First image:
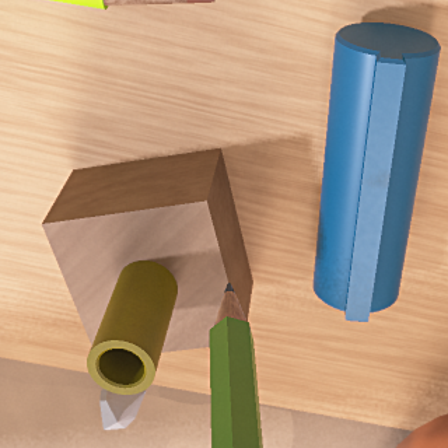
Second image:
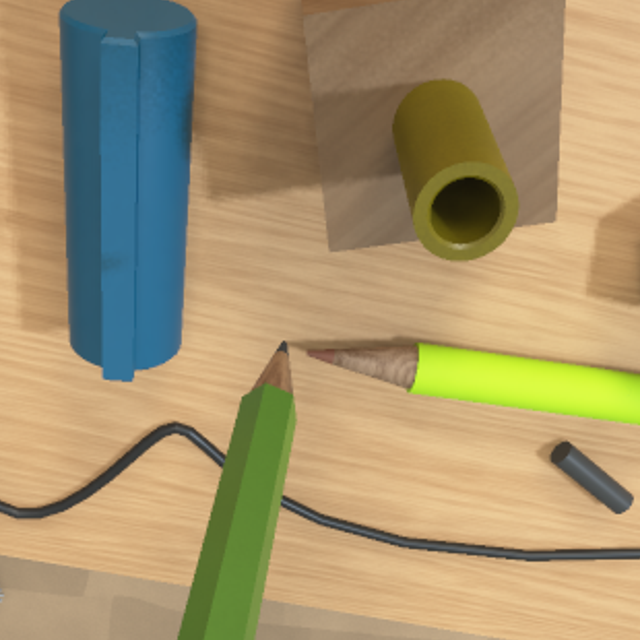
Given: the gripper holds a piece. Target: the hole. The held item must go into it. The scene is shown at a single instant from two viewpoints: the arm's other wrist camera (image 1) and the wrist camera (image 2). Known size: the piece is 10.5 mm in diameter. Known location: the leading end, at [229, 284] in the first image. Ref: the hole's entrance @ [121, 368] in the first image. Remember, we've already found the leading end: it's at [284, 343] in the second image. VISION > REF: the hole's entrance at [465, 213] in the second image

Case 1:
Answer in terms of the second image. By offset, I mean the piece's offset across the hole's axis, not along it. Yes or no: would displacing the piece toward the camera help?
Yes
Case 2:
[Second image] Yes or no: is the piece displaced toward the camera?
No
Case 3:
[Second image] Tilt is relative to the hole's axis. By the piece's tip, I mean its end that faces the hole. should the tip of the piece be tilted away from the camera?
no
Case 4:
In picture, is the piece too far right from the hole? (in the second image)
No
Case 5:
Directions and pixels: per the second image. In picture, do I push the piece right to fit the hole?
Yes
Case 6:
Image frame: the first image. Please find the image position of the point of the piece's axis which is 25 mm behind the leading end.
[232, 343]
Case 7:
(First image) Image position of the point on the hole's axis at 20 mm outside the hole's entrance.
[105, 416]
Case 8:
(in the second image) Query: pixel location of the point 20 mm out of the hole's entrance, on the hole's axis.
[483, 267]
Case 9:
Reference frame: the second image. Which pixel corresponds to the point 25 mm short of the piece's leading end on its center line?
[267, 417]
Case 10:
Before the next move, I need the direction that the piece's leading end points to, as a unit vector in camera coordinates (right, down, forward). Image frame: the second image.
[0.14, -0.65, 0.74]
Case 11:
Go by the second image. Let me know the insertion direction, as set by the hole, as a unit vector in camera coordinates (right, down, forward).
[0.02, -0.66, 0.75]
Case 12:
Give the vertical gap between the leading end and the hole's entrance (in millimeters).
0
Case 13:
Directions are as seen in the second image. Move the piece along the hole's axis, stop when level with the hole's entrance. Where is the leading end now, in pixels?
[284, 342]
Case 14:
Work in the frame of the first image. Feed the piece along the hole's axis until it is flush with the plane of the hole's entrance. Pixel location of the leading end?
[229, 284]
